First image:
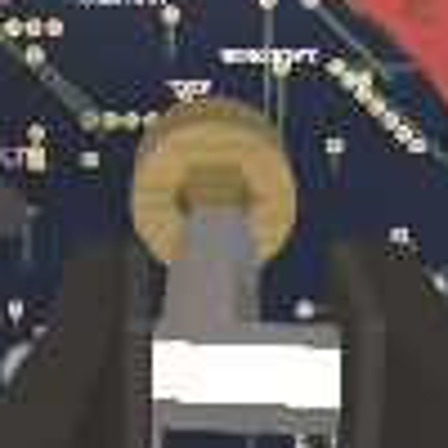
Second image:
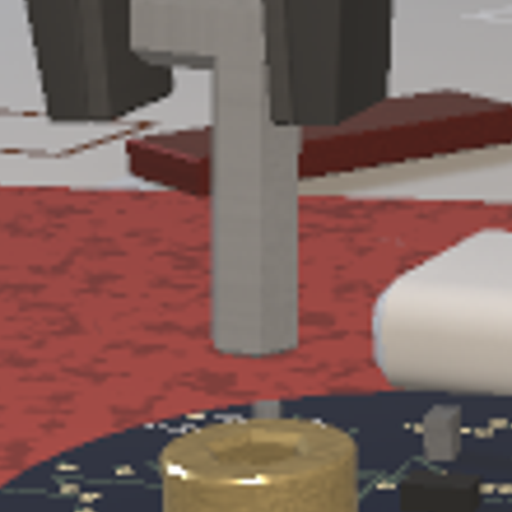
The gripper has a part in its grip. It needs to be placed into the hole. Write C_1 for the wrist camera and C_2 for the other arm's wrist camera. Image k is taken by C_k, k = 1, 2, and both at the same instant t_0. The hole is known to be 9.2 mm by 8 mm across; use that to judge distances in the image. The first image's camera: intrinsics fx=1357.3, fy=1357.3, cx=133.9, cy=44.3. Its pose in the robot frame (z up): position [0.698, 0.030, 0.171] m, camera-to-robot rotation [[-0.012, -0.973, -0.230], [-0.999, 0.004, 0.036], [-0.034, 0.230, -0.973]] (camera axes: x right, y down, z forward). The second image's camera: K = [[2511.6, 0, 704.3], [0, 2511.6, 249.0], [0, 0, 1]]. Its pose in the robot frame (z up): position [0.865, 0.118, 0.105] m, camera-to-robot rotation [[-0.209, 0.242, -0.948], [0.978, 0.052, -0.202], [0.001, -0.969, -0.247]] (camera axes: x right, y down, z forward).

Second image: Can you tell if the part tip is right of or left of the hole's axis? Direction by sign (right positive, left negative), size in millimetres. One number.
0
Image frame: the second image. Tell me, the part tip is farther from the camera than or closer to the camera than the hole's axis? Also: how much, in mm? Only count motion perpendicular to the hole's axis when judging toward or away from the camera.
0 mm
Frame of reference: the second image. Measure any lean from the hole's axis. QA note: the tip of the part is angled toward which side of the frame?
Left
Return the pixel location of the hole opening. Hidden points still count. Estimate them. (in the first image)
(213, 204)
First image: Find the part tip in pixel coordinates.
(215, 237)
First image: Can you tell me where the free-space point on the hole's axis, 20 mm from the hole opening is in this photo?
(218, 273)
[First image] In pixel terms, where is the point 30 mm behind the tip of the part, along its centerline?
(206, 368)
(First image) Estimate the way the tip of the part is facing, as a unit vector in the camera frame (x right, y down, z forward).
[0.08, -0.23, 0.97]
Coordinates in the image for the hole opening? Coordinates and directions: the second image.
(258, 447)
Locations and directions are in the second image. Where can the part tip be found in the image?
(254, 346)
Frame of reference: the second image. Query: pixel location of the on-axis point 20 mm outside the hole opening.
(249, 250)
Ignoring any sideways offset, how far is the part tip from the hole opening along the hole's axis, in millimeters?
10 mm
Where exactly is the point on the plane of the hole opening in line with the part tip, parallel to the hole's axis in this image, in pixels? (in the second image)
(258, 447)
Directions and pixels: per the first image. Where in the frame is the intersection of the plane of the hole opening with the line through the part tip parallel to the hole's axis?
(213, 204)
